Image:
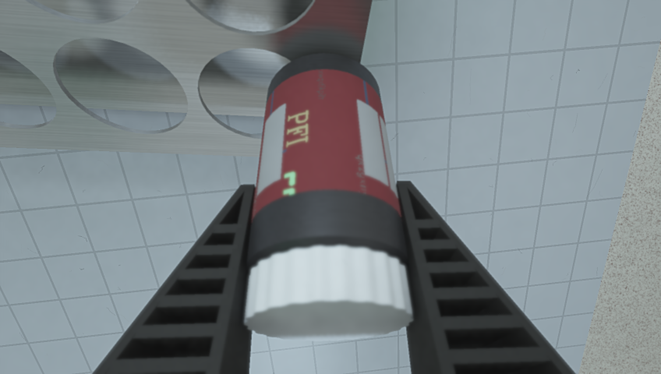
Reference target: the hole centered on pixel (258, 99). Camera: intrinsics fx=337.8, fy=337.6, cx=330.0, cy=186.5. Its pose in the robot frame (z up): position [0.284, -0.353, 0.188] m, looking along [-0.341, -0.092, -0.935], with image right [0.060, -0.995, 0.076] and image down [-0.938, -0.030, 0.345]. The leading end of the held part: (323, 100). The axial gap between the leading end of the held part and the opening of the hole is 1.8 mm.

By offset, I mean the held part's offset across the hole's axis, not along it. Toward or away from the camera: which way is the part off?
Toward the camera

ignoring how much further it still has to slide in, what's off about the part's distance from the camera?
it's too close

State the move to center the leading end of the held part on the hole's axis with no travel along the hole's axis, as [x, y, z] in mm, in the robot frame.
[-2.6, 26.4, -1.9]

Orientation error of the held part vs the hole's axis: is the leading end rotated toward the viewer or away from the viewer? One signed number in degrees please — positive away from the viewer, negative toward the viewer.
0

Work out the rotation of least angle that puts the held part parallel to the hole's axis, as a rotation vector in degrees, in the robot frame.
[0, 0, 0]

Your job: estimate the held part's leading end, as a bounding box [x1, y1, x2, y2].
[272, 55, 374, 135]

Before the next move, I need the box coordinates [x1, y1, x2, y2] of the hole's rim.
[198, 48, 315, 138]

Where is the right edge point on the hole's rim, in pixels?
(314, 104)

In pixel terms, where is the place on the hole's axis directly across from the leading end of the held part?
(257, 102)

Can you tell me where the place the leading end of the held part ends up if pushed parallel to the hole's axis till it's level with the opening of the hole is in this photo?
(323, 97)
